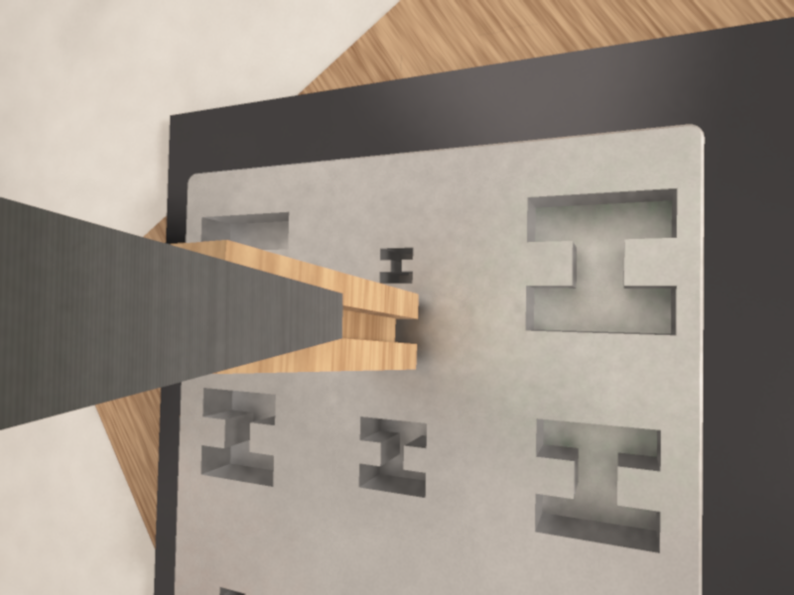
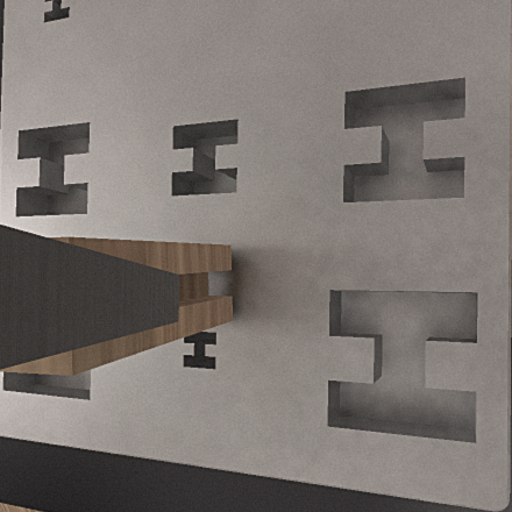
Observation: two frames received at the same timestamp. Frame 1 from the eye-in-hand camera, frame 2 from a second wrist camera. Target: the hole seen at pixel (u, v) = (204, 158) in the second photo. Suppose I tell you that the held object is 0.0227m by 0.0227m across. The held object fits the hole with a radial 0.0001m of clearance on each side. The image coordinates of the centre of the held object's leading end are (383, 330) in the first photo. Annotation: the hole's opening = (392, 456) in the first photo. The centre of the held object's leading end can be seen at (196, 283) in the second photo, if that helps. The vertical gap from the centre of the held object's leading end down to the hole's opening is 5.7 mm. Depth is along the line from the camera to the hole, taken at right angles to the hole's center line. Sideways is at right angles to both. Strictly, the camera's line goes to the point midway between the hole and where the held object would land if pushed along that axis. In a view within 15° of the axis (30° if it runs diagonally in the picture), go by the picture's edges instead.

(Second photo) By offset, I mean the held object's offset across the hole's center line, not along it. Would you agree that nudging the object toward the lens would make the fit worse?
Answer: Yes
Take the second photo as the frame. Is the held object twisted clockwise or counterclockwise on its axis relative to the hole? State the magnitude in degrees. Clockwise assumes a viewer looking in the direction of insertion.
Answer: Counterclockwise, 0.9 deg
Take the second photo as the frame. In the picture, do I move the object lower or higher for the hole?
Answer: Move it higher in the picture.
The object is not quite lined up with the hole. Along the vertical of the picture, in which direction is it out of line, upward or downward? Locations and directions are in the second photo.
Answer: Downward
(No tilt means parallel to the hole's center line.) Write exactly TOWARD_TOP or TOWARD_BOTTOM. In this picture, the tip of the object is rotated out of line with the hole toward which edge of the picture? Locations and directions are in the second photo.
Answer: TOWARD_TOP
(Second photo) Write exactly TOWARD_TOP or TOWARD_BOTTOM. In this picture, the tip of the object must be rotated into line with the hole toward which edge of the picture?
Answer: TOWARD_BOTTOM
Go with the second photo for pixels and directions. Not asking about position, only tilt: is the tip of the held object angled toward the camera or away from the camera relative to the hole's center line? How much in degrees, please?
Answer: Away, 4.9 deg
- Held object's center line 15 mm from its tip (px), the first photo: (359, 328)
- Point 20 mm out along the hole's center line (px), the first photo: (364, 472)
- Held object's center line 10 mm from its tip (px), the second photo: (183, 284)
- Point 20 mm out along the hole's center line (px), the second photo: (173, 142)
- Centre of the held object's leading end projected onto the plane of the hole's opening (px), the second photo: (204, 283)
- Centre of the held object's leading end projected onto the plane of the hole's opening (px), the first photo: (391, 330)
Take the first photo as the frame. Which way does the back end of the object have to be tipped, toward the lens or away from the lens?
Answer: Toward the lens
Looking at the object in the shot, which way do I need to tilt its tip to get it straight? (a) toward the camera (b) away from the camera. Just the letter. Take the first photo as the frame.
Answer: b
